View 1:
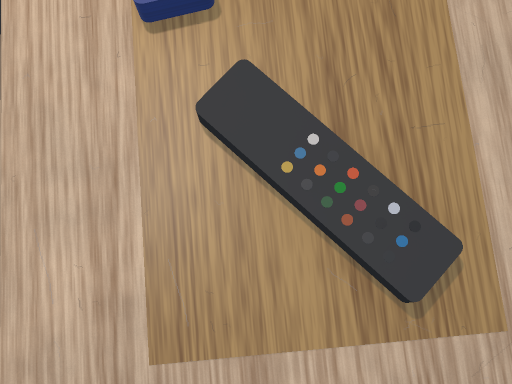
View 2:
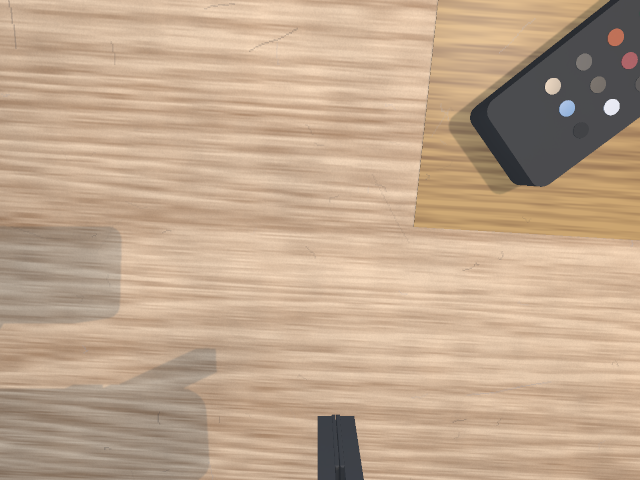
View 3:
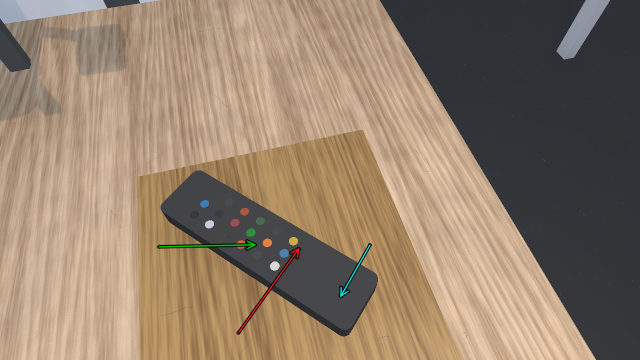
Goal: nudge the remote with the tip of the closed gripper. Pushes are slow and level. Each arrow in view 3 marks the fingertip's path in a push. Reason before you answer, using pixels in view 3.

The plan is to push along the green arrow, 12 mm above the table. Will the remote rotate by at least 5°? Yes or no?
Center of mass: (264, 245)
Path: (158, 246) to (254, 244)
The line of the push goes through the center of mass.
The fingertip meets that side 56° from head-on, so it slides along it, and the force ends up left of the center of mass.
That turns it clockwise.
Answer: Yes
